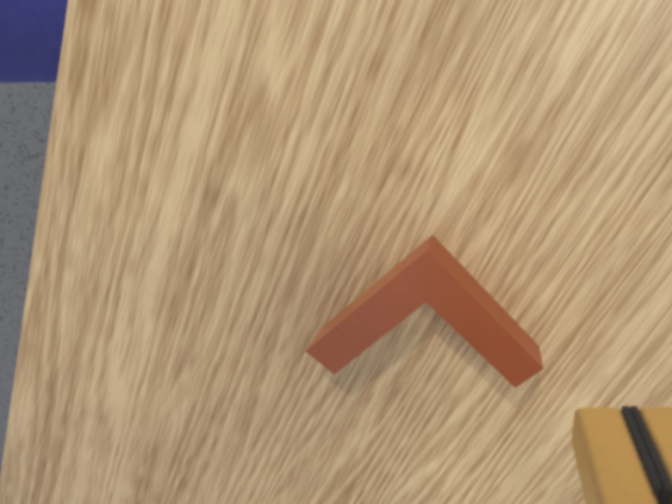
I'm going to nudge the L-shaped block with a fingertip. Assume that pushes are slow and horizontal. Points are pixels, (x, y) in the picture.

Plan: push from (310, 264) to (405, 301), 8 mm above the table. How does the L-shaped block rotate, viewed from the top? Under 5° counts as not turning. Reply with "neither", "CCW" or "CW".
neither
